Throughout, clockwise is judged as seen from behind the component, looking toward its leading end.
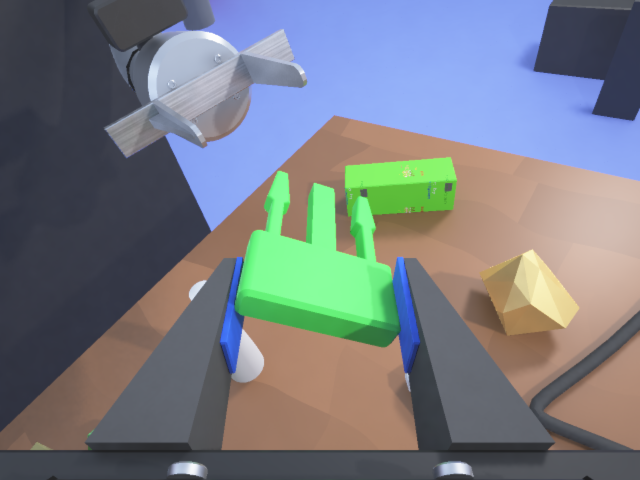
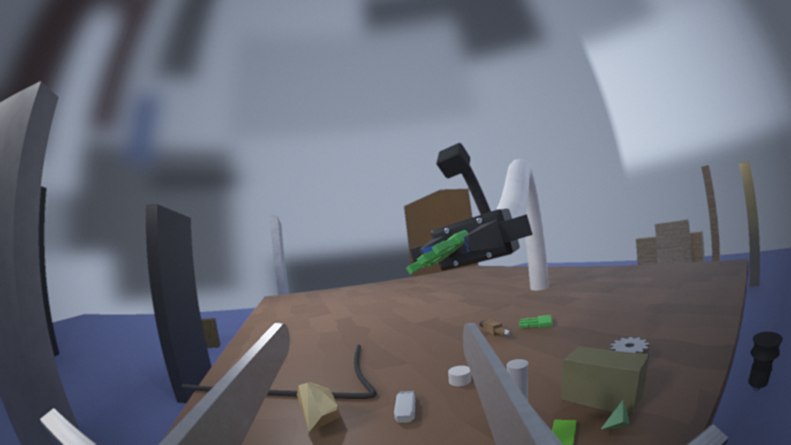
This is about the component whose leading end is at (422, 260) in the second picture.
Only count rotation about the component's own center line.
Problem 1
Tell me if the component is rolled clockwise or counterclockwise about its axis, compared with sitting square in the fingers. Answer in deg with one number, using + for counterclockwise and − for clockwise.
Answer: -20
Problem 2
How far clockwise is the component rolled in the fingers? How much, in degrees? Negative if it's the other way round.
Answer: +20
